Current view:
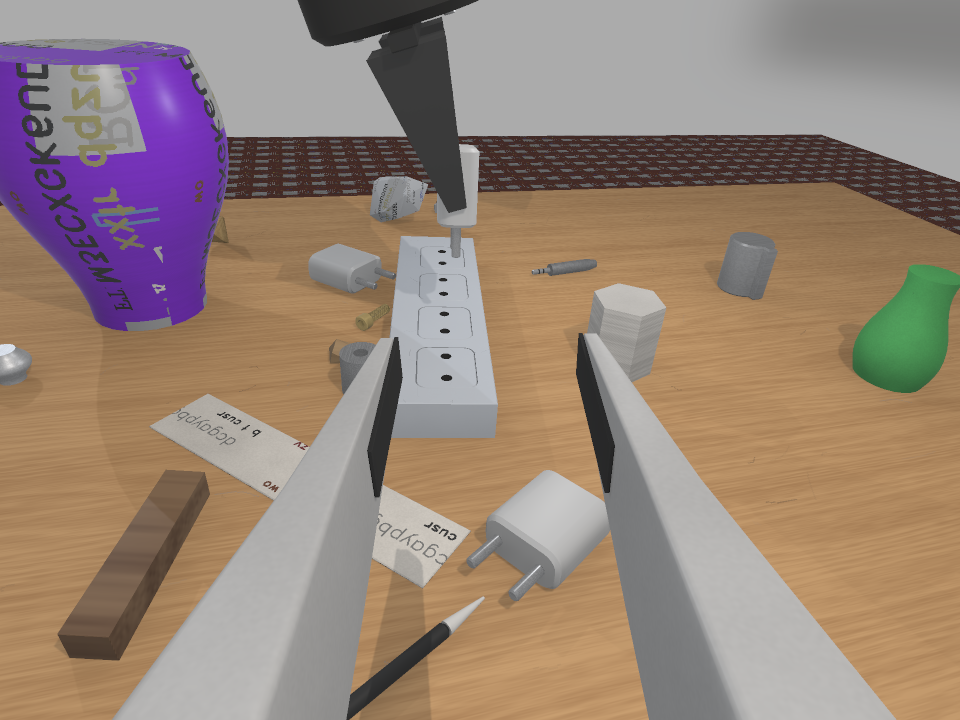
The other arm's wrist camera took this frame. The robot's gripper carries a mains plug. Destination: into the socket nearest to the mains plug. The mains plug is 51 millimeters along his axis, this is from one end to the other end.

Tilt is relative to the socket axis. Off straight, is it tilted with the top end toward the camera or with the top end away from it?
Top away
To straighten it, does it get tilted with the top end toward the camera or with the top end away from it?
Top toward
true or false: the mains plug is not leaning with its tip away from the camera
true
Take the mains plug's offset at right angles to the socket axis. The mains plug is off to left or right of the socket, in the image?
Right
